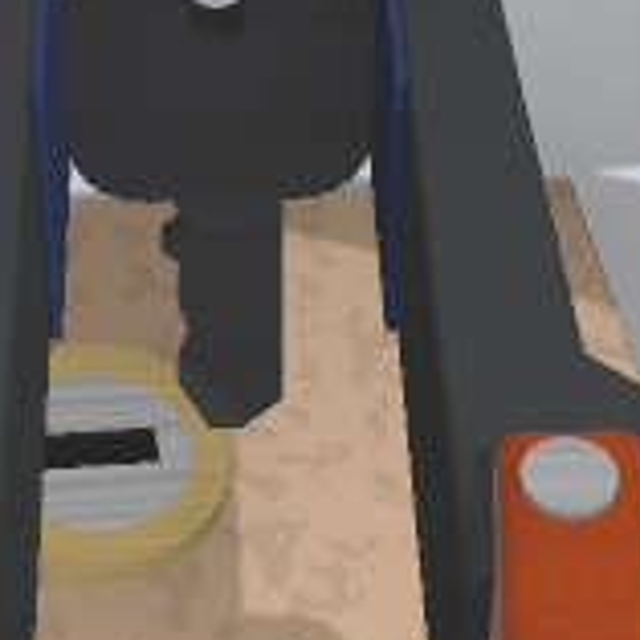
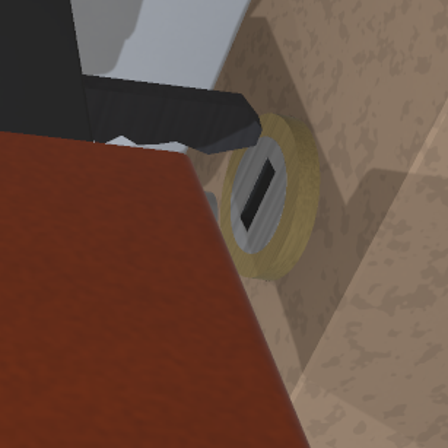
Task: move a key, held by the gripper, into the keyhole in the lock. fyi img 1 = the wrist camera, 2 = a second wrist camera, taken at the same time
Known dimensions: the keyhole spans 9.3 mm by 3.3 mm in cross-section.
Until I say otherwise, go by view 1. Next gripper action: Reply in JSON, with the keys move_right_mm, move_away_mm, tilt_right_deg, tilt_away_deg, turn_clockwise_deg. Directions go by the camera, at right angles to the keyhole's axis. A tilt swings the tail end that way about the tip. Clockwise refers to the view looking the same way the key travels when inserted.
{"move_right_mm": -9.2, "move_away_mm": -1.6, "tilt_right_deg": 7, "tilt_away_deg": -3, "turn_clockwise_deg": -9}
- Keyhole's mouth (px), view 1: (96, 448)
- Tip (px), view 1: (225, 414)
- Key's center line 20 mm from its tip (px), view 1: (221, 220)
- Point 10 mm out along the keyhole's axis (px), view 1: (105, 363)
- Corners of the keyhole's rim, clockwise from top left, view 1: (32, 435), (154, 427), (160, 462), (36, 471)
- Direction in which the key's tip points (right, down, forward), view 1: [0.02, 0.77, 0.64]
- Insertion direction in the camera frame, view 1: [-0.10, 0.73, 0.68]
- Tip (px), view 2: (257, 130)
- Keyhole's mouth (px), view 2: (257, 194)
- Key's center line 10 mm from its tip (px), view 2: (175, 121)
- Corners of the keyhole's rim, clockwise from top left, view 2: (267, 156), (275, 172), (247, 232), (239, 216)
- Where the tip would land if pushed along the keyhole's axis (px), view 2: (288, 136)
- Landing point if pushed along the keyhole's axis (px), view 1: (220, 448)
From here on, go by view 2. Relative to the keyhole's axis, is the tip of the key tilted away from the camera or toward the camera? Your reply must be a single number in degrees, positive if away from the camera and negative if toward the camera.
-6.7
